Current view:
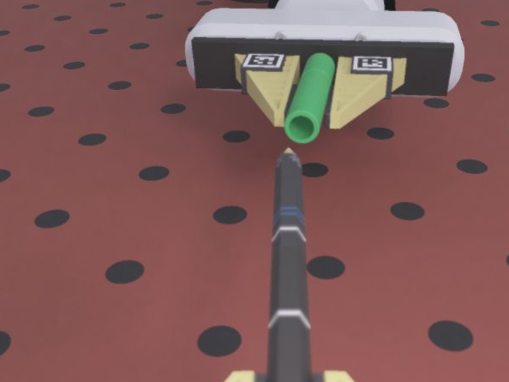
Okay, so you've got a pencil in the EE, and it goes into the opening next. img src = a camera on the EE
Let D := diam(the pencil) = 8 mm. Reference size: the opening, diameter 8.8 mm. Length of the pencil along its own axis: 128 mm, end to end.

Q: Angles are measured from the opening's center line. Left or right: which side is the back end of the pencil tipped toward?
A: Right
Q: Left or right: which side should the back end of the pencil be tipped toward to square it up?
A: Left
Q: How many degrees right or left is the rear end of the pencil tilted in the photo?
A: 7° right.
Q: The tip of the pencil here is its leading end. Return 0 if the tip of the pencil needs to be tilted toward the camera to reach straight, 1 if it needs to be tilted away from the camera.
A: 0
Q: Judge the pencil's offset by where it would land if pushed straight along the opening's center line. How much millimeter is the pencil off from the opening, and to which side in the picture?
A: 1.9 mm to the left
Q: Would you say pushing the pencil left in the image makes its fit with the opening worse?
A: Yes
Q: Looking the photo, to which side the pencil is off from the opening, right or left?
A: Left
